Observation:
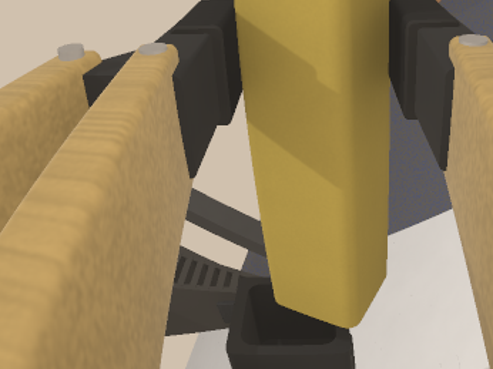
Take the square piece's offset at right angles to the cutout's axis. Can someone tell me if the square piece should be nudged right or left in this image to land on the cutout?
It should be nudged left.
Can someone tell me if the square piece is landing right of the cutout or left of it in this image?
It's landing right of it.
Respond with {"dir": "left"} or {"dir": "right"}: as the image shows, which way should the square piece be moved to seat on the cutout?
{"dir": "left"}
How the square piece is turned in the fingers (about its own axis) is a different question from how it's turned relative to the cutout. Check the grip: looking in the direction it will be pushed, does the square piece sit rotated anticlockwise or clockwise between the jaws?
It sits rotated clockwise between the jaws.
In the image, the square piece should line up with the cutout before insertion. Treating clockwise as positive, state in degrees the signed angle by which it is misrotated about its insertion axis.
+28°
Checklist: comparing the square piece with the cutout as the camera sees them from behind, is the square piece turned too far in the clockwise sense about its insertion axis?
Yes
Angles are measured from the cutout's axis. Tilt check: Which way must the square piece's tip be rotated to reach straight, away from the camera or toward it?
The tip must be rotated 6° toward the camera.
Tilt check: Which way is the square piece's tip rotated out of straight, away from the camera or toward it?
The tip is rotated 6° away from the camera.
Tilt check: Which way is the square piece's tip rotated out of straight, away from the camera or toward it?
The tip is rotated 6° away from the camera.
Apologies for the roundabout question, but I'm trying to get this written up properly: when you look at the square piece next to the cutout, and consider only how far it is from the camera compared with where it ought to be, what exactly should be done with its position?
Move it closer to the camera
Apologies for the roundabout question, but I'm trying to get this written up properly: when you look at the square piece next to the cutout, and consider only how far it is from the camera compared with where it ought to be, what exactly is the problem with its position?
It's too far from the camera
